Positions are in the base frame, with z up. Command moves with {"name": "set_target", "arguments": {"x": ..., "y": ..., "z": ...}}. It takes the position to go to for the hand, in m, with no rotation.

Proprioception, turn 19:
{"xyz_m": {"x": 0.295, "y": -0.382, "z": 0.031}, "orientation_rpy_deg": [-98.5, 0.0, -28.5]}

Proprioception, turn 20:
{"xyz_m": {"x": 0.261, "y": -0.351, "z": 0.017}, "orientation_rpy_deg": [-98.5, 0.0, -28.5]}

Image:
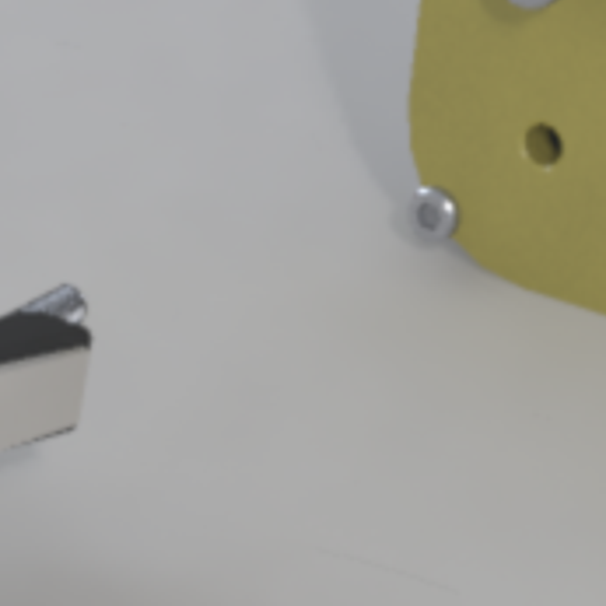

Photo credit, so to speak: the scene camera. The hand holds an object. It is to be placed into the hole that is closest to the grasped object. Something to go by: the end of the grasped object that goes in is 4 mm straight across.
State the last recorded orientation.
[-98.5, 0.0, -28.5]
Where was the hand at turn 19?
{"x": 0.295, "y": -0.382, "z": 0.031}
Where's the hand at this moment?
{"x": 0.261, "y": -0.351, "z": 0.017}
